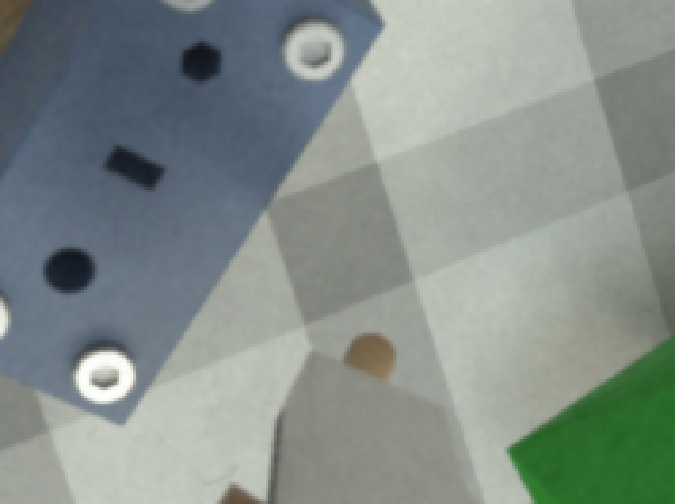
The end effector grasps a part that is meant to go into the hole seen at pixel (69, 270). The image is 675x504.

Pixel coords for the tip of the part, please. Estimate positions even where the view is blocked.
(372, 353)

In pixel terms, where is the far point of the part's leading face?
(376, 375)

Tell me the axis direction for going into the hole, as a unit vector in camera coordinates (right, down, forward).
[-0.24, -0.40, 0.88]

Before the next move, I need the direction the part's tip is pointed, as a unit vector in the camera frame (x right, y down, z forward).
[0.13, -0.36, 0.92]

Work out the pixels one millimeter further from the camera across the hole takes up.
8.9

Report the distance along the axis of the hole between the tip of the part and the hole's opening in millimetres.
9.4 mm

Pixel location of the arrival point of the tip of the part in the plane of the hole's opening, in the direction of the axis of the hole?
(355, 311)

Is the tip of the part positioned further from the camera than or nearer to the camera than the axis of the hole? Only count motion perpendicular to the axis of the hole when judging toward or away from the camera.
Further

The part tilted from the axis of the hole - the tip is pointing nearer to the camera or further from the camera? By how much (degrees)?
Can't tell exactly from this view: probably between 2 degrees nearer and 28 degrees further. A closer look or another angle would help.

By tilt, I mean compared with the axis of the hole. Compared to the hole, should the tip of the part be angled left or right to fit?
Left.

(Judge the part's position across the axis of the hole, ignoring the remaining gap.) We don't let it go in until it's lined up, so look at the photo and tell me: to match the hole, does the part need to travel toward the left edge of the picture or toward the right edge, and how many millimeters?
Toward the left edge, 27.2 mm

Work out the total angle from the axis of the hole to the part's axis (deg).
22
